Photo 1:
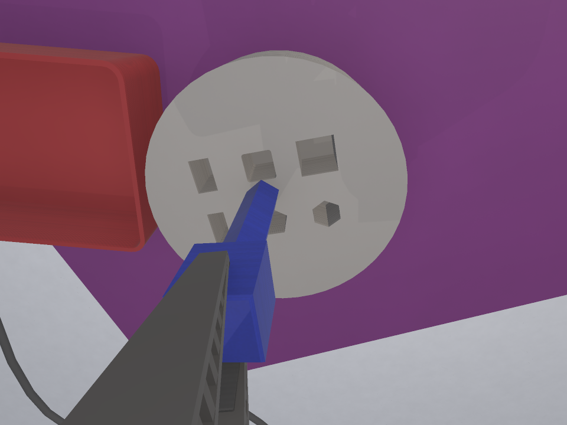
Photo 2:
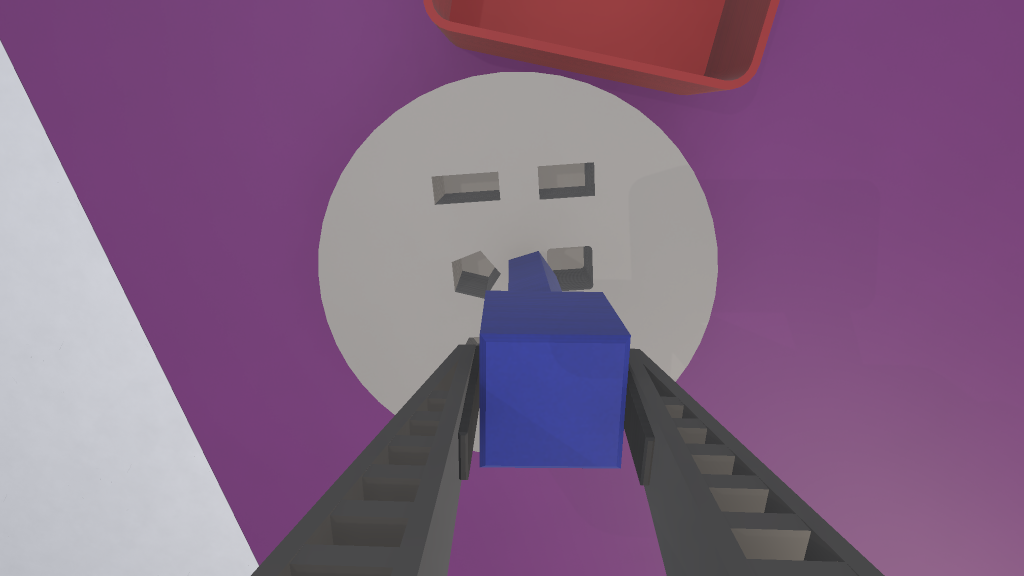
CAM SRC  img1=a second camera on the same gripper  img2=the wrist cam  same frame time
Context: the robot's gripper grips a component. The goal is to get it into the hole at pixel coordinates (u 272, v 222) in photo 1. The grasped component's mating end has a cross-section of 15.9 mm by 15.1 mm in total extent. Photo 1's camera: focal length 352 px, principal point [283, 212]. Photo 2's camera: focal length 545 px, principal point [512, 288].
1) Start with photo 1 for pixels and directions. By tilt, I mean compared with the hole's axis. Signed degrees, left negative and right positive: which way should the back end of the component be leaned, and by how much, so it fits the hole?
+3°
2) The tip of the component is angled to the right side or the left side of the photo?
It is angled to the right side.
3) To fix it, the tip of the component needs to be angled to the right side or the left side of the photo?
It needs to be angled to the left side.
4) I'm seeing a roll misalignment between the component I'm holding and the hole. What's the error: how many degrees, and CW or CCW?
5° CW
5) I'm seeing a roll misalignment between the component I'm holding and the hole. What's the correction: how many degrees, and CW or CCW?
5° CCW
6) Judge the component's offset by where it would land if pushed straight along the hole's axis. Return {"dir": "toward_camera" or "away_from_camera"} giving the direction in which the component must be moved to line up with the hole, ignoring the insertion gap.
{"dir": "away_from_camera"}
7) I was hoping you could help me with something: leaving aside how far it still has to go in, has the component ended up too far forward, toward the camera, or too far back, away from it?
forward
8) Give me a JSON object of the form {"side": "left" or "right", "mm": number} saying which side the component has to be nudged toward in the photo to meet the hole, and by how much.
{"side": "right", "mm": 6.9}
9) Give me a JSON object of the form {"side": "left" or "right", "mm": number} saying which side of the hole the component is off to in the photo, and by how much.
{"side": "left", "mm": 6.9}
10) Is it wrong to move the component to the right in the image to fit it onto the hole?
No
